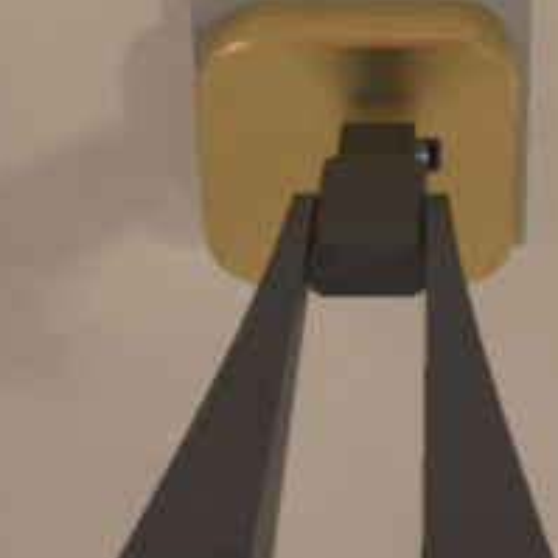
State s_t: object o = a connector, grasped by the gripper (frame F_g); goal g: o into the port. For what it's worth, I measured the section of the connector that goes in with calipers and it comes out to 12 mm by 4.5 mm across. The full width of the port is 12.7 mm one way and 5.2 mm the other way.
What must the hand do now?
Move the connector 3.4 mm right and 6.4 mm away from the camera. Then guide it straight in.
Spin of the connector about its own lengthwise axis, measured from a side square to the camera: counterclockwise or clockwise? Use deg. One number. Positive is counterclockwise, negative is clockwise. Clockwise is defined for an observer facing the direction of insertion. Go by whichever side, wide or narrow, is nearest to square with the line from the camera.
5
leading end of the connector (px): (378, 133)
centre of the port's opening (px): (398, 155)
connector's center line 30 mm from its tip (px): (368, 259)
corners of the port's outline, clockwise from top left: (359, 141), (436, 141), (436, 168), (359, 168)
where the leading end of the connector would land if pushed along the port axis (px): (379, 120)
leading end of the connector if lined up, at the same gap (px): (397, 168)
